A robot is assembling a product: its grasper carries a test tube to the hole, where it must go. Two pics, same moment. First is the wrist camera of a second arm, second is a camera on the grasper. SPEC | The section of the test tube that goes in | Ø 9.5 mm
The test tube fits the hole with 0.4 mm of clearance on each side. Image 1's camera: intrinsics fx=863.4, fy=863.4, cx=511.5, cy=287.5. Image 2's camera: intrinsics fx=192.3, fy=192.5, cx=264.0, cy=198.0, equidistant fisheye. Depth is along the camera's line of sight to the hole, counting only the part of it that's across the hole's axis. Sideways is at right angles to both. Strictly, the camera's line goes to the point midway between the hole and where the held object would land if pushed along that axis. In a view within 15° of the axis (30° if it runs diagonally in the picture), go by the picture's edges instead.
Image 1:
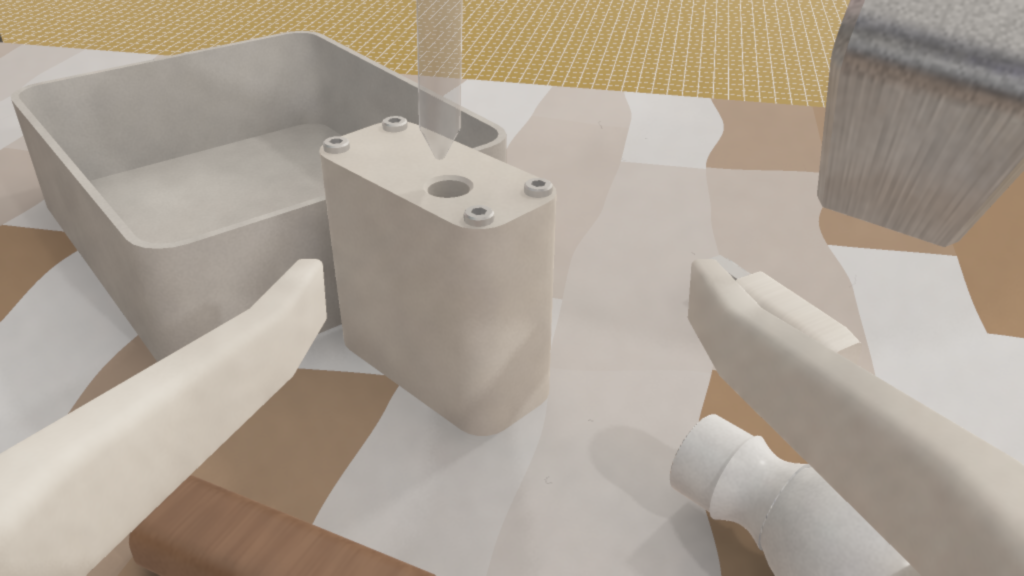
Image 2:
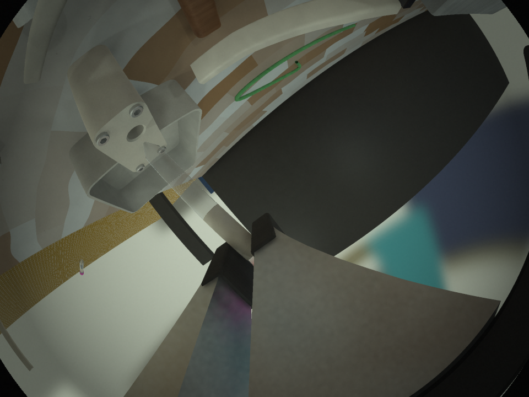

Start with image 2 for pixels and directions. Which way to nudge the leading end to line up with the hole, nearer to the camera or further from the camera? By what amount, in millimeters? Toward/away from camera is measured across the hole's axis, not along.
1.9 mm nearer

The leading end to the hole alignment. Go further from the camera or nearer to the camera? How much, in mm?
1.9 mm nearer

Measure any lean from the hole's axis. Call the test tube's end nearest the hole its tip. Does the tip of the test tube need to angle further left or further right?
Further right

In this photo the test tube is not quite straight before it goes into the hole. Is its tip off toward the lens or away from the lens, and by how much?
Away from the lens, 10°

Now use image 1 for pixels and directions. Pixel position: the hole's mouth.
[448, 186]

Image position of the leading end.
[439, 156]

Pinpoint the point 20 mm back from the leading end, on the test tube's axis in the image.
[439, 82]

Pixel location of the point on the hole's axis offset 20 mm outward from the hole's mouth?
[445, 107]

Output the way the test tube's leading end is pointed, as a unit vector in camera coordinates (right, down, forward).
[-0.06, 0.71, 0.70]

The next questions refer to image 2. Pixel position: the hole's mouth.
[136, 133]

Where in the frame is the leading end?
[144, 143]

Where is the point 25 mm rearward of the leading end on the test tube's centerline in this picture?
[172, 174]

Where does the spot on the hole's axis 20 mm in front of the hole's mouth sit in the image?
[155, 161]

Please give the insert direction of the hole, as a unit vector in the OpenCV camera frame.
[-0.64, -0.76, -0.11]

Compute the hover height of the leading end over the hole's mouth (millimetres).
7.3

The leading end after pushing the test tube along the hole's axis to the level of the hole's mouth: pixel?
[138, 134]

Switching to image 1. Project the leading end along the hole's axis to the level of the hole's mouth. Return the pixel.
[441, 184]
